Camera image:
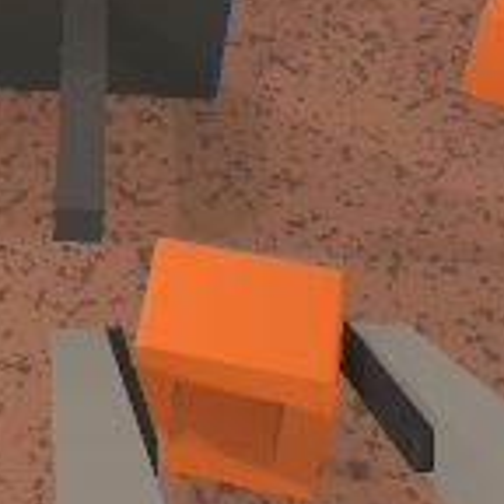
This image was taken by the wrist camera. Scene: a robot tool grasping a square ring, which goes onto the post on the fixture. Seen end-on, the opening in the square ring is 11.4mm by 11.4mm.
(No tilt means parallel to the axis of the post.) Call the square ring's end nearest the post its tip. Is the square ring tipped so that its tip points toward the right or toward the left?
Its tip points toward the right.
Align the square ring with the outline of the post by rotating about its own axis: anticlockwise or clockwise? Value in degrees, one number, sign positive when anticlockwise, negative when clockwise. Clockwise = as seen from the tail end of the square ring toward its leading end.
-1
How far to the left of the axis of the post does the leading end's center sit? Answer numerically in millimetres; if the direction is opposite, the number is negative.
-18.8
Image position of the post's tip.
(78,225)
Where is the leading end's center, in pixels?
(240,312)
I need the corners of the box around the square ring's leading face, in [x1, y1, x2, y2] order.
[145, 234, 347, 386]
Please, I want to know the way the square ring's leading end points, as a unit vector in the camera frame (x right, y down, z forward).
[0.26, -0.62, 0.74]
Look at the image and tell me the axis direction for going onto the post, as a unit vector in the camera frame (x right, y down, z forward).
[0.08, -0.65, 0.76]
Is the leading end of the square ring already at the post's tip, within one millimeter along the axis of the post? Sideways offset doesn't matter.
No
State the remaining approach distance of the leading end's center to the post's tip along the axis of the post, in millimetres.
12.1 mm
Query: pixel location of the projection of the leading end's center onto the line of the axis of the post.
(76,303)
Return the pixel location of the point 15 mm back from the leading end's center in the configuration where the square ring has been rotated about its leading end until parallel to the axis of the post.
(250,424)
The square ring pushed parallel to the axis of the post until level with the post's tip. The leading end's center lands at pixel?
(233,233)
